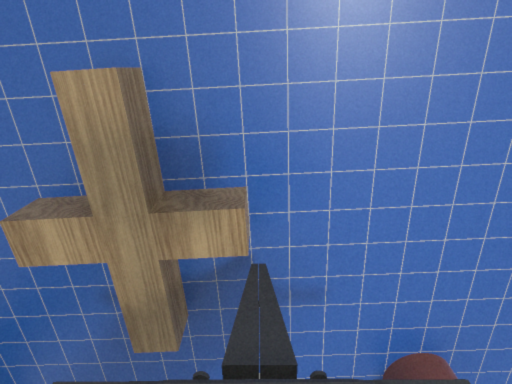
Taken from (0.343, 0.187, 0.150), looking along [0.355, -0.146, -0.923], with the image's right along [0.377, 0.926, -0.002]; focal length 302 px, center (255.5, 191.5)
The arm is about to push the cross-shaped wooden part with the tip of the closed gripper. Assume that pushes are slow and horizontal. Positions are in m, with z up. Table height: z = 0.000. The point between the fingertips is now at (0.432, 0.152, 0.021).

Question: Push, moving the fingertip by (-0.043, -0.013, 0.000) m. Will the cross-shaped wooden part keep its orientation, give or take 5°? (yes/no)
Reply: no

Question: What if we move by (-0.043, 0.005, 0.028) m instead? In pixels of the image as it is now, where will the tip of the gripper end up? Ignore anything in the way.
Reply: (229, 221)
